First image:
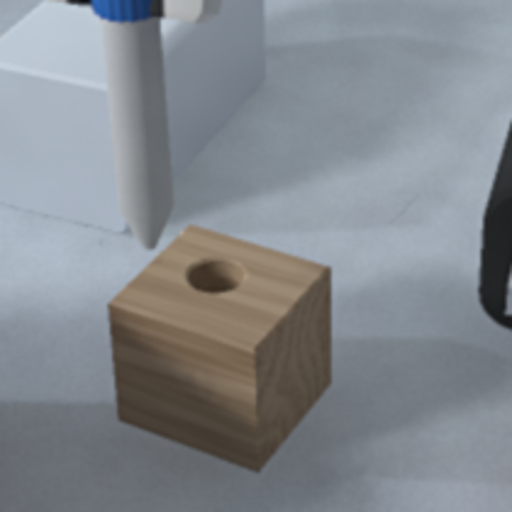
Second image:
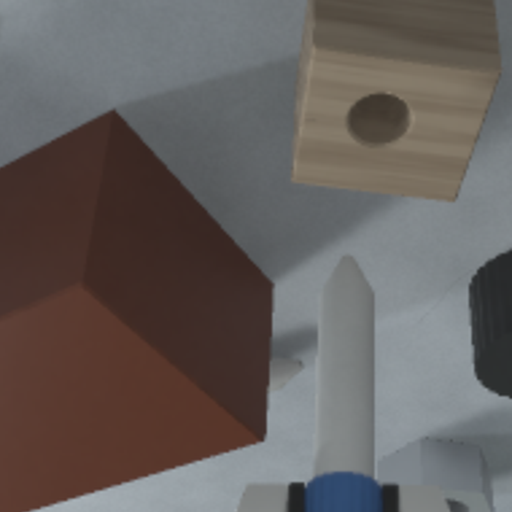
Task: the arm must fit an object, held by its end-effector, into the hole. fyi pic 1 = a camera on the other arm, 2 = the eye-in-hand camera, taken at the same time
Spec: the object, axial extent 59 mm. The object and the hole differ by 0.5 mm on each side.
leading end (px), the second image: (347, 259)
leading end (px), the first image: (149, 246)
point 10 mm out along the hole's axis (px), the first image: (213, 228)
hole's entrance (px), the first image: (215, 274)
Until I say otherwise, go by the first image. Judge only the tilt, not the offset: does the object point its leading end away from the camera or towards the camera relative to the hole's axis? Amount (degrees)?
away, 0.2°
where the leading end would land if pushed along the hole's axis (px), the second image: (348, 193)
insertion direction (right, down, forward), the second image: [0.02, -0.87, 0.49]
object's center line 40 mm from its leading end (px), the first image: (131, 31)
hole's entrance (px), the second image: (380, 121)
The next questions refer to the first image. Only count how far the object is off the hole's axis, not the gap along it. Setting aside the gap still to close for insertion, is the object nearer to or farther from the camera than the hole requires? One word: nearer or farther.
nearer
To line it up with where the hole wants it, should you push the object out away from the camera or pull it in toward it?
Push out
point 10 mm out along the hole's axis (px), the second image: (380, 165)
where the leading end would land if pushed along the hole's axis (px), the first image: (155, 319)
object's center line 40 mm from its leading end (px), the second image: (344, 463)
